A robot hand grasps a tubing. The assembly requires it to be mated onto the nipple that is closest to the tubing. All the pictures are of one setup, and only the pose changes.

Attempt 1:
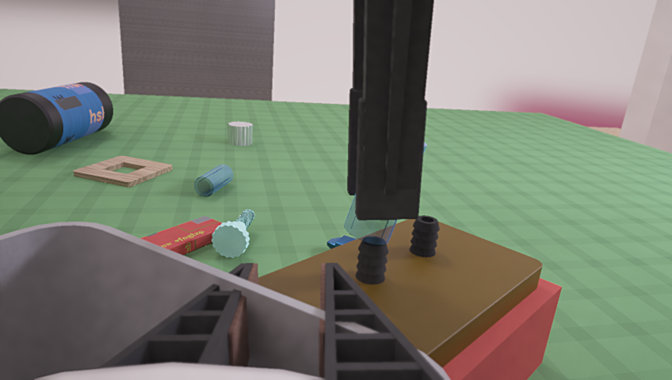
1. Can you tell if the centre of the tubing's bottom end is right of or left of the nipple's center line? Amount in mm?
left, 2.9 mm
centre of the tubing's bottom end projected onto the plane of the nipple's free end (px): (365, 241)

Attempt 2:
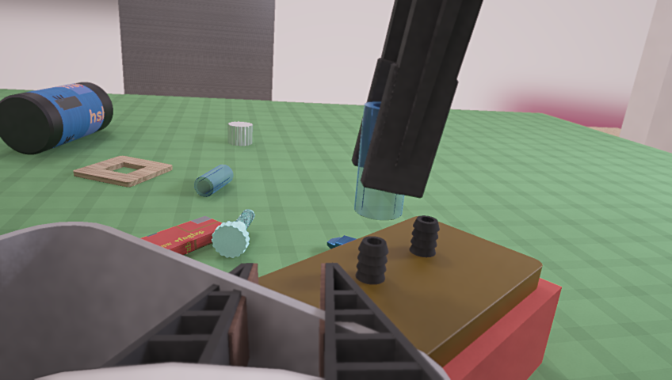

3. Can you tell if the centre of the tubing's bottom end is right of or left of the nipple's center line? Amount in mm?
0.0 mm
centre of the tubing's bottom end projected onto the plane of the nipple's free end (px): (374, 241)
